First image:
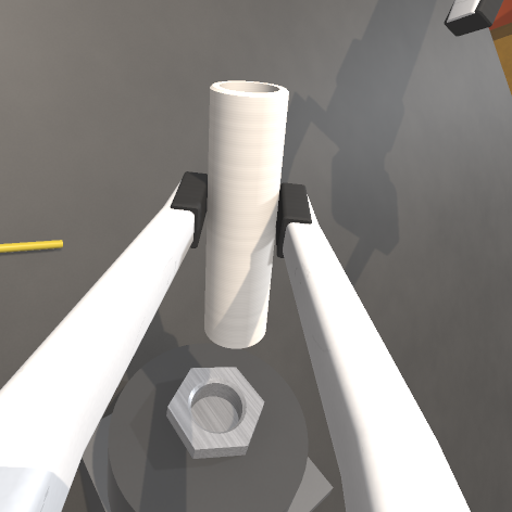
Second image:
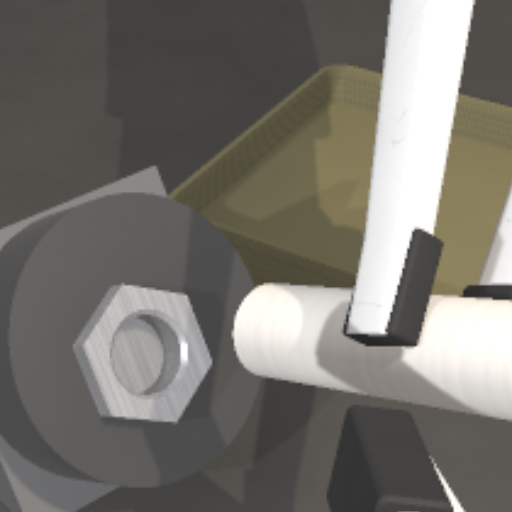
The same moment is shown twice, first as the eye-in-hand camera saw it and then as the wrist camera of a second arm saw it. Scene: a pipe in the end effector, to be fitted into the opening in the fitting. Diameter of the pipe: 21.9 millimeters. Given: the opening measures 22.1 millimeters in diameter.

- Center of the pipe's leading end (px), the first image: (235, 325)
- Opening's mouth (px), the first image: (217, 404)
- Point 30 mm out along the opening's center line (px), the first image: (228, 357)
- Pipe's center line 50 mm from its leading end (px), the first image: (243, 197)
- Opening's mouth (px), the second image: (149, 354)
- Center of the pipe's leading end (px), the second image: (269, 330)
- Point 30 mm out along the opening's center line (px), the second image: (210, 350)
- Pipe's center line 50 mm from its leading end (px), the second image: (438, 351)
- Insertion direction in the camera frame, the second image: [-0.48, -0.01, 0.88]
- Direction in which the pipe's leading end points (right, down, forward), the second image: [-0.55, -0.14, 0.82]
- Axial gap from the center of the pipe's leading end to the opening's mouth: 52.0 mm
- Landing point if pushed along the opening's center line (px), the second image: (156, 340)
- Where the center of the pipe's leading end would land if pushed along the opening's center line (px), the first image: (214, 413)
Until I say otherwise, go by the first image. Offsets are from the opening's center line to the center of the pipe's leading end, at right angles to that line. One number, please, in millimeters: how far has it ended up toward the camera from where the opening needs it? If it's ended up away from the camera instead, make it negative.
+4.3 mm
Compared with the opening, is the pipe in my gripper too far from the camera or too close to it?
It's too close to the camera.
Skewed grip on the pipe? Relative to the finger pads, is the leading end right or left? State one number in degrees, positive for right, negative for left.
3
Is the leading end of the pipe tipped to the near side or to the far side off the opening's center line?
Near side
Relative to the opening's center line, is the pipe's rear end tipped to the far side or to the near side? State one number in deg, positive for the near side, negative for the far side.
-5
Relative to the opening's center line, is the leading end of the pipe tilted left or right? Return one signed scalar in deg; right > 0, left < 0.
8
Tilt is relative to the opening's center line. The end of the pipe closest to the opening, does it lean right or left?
It leans right.
